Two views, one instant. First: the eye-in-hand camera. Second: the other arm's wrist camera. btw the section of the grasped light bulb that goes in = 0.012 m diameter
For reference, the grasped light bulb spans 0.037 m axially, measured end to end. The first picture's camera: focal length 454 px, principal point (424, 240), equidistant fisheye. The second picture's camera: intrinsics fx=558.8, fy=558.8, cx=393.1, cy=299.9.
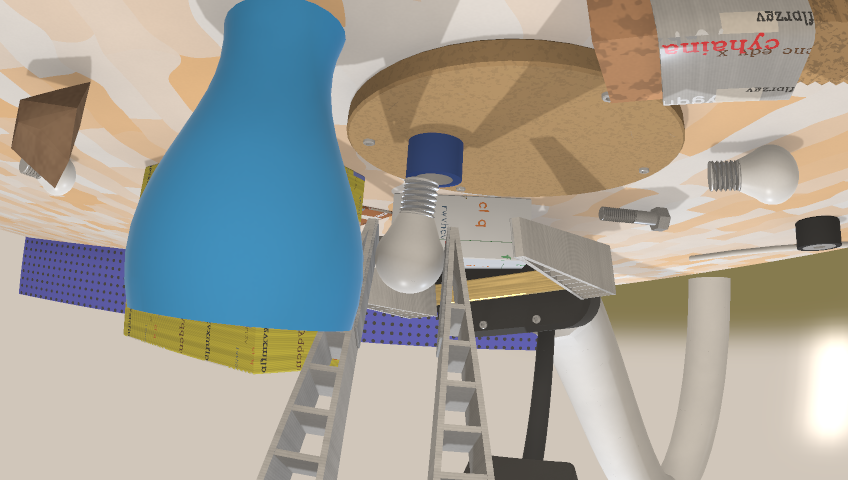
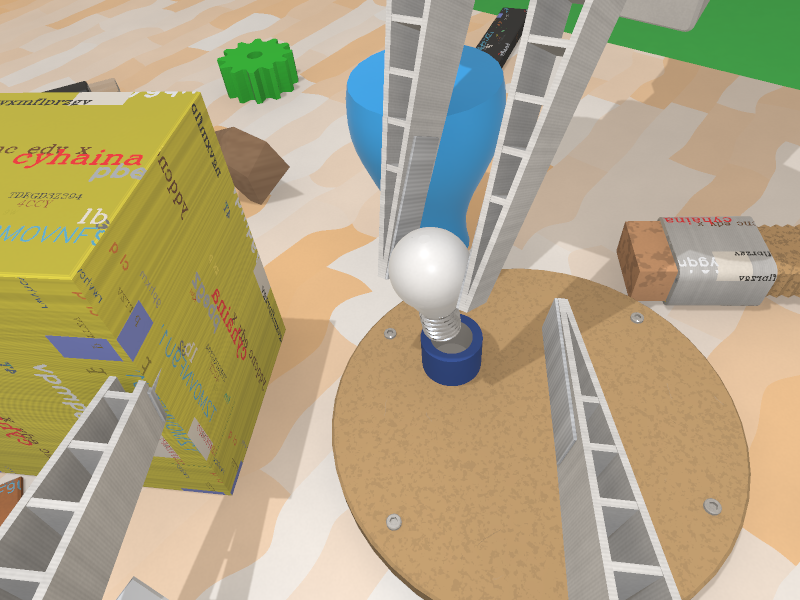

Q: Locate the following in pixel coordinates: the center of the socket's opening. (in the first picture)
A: (433, 179)

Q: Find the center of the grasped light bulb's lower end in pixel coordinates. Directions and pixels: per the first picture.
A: (422, 181)

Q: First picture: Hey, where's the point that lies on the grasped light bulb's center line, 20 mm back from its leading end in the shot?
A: (412, 240)

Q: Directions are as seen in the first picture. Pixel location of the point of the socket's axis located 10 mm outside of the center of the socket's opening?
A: (431, 208)

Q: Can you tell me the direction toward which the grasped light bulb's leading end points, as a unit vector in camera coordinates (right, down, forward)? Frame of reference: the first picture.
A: [0.16, -0.98, 0.09]

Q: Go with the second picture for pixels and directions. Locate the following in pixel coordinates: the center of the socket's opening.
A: (451, 336)

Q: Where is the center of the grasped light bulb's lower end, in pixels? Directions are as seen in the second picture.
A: (442, 327)

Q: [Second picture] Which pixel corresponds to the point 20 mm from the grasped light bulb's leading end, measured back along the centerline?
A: (433, 283)

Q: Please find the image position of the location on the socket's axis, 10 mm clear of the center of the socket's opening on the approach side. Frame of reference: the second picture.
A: (451, 315)

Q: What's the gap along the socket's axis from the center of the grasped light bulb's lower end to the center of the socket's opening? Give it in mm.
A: 1 mm

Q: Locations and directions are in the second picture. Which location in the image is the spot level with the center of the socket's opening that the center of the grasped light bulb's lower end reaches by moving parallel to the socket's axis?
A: (442, 329)

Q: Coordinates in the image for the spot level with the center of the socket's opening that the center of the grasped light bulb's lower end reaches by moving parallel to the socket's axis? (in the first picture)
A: (422, 177)

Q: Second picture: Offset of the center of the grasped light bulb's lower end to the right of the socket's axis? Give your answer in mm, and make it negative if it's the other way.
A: -3

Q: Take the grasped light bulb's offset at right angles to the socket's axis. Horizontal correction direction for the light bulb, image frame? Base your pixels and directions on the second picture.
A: right

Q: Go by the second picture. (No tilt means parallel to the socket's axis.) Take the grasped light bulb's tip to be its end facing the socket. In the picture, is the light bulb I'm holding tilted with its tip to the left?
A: No

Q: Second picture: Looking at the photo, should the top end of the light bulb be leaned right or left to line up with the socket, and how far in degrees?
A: Right, 6°

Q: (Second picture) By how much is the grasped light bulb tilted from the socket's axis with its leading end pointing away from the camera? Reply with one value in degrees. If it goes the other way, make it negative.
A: 1

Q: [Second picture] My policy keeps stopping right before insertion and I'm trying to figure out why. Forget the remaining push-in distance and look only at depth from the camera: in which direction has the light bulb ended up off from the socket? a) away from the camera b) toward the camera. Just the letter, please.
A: a

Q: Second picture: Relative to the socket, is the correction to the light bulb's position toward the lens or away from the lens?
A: Toward the lens

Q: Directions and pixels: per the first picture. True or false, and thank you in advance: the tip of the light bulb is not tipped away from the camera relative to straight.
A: True

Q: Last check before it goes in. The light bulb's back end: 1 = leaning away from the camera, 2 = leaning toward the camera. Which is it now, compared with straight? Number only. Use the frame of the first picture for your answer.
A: 1
